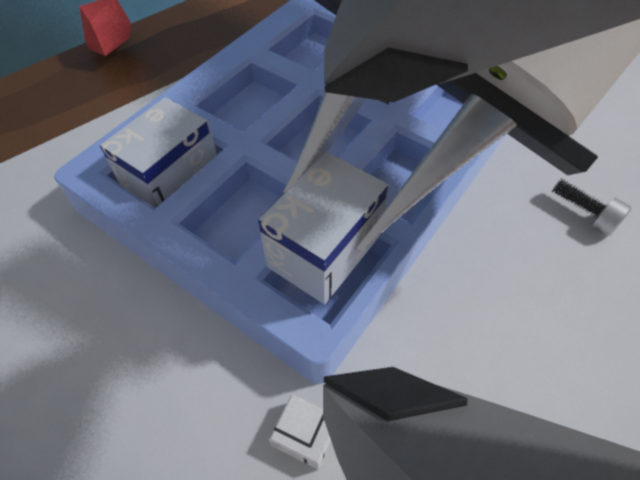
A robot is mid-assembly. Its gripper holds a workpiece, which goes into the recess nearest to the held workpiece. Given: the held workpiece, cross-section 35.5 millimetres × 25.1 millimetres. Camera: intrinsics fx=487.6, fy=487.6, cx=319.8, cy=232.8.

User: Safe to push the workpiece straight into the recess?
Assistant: Yes. It's lined up and straight, so slide it straight in.
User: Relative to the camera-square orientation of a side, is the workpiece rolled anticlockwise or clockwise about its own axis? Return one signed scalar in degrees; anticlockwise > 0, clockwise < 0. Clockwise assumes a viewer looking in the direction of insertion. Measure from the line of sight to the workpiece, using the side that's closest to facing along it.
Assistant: -36
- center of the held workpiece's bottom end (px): (325, 250)
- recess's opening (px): (328, 259)
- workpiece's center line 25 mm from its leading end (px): (325, 208)
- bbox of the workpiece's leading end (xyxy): [266, 202, 381, 304]
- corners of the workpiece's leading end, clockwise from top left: (325, 202), (381, 234), (324, 304), (266, 267)
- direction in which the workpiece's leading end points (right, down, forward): [0.01, 0.57, 0.82]
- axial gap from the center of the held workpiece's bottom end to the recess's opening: 4.5 mm
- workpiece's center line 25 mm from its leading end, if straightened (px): (325, 207)
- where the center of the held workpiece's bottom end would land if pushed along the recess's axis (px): (325, 256)
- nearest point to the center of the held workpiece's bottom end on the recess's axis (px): (328, 252)
